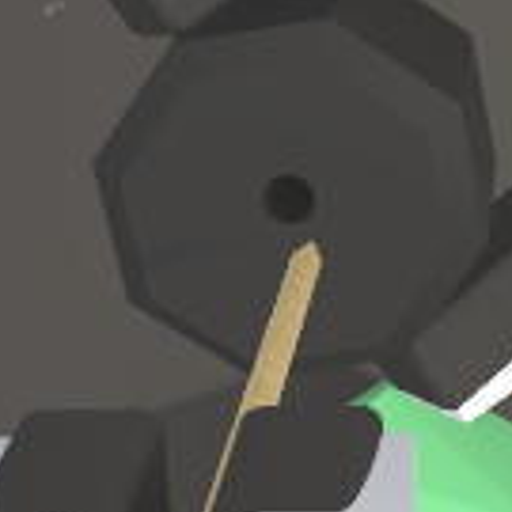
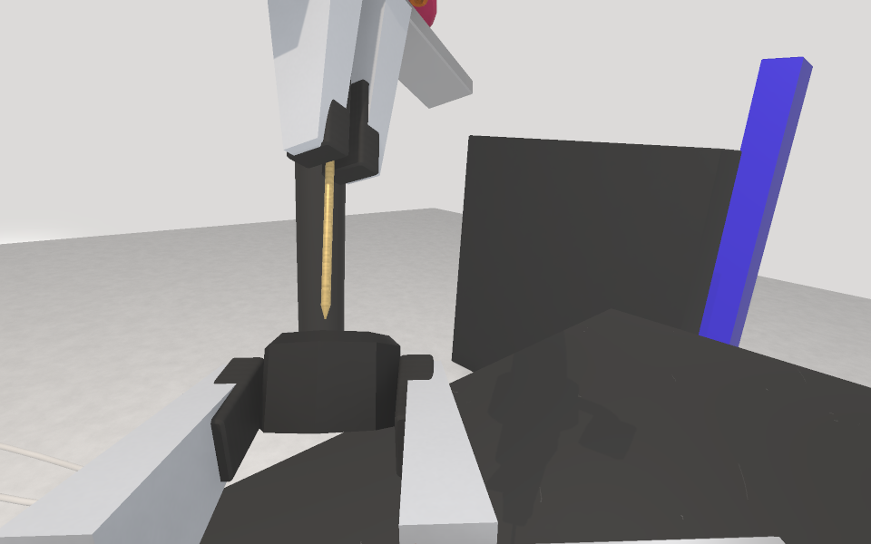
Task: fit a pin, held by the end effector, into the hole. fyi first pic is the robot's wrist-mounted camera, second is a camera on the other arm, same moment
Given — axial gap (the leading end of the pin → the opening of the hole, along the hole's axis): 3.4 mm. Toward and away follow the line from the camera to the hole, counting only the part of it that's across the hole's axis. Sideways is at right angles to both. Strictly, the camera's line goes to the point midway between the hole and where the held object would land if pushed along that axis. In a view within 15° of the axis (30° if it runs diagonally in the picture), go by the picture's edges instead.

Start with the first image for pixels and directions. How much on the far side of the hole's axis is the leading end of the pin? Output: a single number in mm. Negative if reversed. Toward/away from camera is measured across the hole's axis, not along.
1
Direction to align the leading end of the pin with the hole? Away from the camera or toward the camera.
Toward
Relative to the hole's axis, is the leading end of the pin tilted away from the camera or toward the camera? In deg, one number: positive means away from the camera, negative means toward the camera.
-1
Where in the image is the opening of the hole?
[289, 199]
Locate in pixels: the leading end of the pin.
[312, 242]
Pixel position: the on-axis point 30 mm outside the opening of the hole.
[208, 417]
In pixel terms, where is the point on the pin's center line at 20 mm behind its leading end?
[263, 391]
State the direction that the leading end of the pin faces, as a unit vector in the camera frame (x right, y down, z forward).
[-0.02, -0.31, 0.95]
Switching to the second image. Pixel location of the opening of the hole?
[337, 336]
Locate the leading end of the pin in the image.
[325, 319]
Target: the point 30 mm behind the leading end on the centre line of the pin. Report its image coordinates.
[329, 185]
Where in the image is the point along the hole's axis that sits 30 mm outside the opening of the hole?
[341, 199]
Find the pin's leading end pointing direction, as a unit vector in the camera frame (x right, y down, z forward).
[0.03, 0.97, -0.25]
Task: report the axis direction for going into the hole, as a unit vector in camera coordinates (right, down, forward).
[0.02, 0.97, -0.24]
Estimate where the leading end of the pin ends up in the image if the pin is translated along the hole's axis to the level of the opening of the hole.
[324, 335]
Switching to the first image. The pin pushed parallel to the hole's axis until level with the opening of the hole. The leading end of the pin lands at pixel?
[318, 222]
